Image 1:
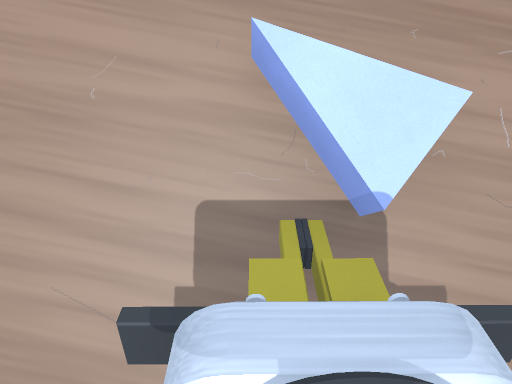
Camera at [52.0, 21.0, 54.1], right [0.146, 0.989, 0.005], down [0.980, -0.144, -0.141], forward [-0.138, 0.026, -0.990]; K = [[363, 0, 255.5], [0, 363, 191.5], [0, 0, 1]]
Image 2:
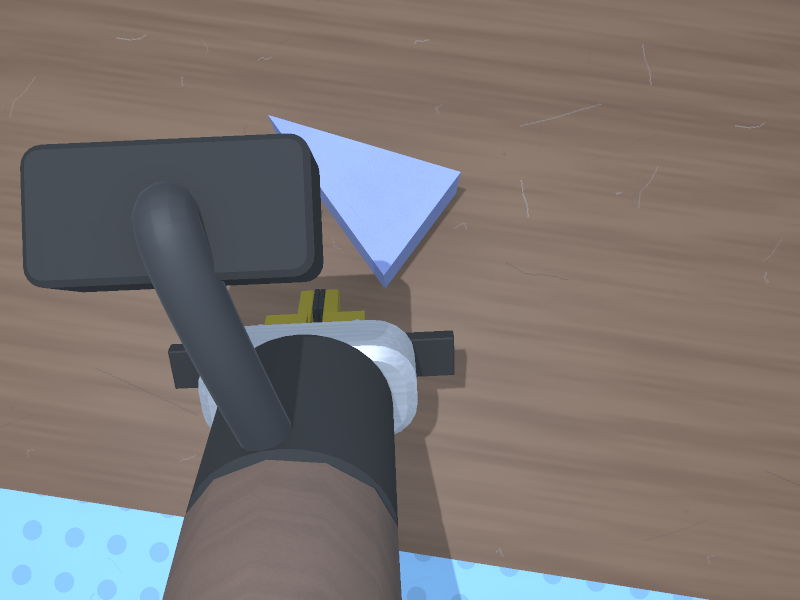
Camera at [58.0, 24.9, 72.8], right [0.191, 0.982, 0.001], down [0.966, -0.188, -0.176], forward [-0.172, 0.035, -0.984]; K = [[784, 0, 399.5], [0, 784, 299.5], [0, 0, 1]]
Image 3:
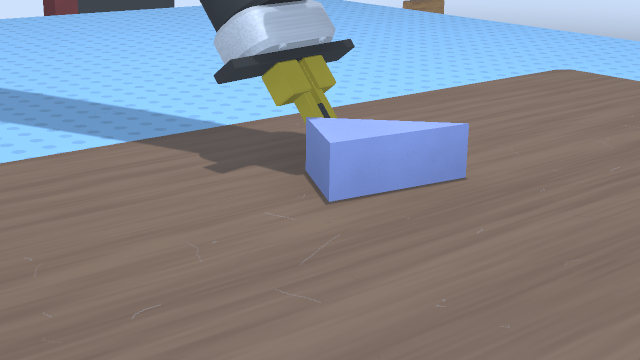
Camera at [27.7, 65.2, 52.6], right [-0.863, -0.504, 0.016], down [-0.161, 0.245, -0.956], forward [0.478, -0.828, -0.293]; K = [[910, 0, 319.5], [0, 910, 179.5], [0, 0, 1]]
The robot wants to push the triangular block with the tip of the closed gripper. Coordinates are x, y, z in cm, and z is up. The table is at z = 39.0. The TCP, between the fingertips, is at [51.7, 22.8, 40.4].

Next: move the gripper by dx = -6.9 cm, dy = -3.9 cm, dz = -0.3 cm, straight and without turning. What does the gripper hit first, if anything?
Nothing

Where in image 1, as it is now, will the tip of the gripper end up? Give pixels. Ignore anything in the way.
[177, 76]

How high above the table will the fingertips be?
1.1 cm

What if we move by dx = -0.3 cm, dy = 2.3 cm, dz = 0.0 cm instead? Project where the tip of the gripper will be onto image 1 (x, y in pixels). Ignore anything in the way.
[358, 211]
